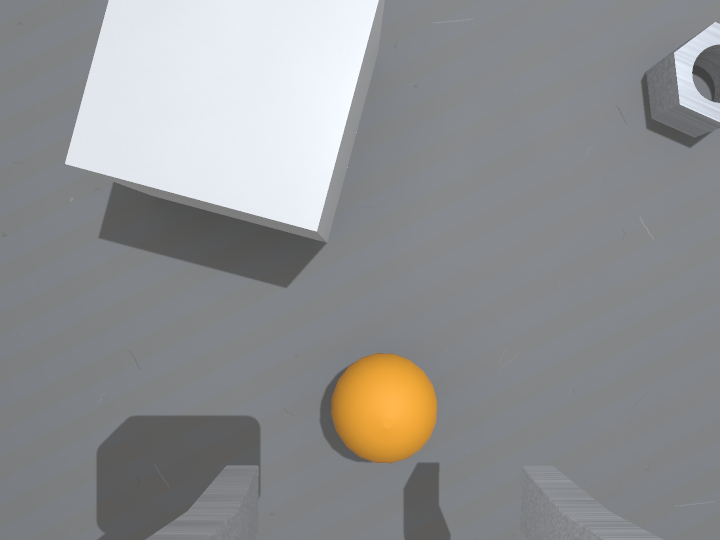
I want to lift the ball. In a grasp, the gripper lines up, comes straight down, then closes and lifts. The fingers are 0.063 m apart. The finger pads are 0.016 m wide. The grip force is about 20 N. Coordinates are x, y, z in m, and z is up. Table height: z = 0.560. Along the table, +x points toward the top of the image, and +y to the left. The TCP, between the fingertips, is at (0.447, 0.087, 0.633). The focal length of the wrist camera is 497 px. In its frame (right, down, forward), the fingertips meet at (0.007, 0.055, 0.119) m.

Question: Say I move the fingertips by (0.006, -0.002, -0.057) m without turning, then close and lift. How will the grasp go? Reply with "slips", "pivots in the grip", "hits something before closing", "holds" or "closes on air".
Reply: holds
